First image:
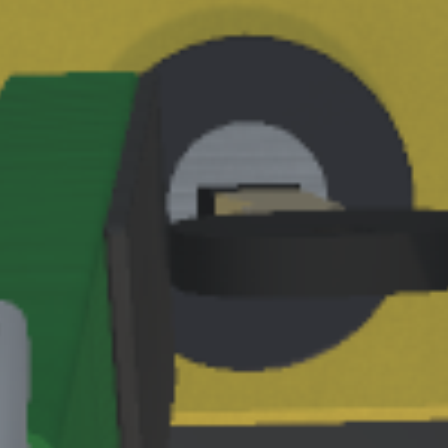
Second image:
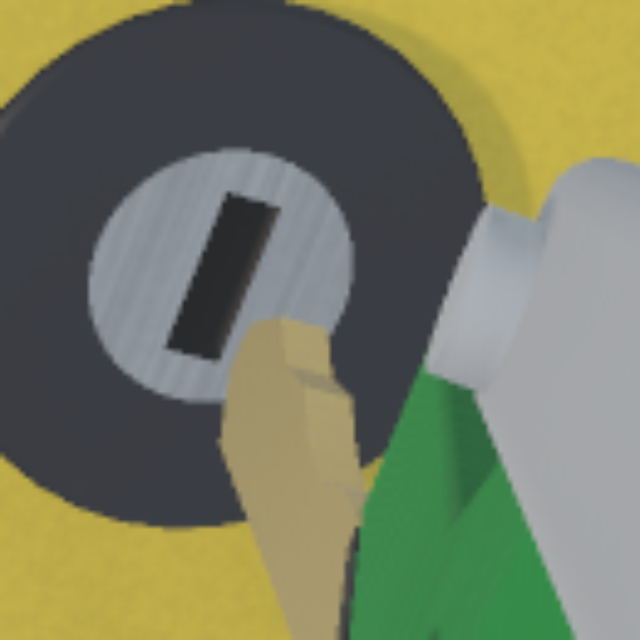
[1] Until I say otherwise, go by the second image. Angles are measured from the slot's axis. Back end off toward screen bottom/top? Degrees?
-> Toward screen bottom, 7°
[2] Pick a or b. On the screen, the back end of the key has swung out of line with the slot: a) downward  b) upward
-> a
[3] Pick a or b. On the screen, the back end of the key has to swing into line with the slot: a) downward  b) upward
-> b
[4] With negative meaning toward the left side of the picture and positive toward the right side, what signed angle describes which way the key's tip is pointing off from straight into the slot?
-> +3°
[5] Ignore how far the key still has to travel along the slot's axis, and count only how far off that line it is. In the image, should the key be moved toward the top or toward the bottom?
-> Top
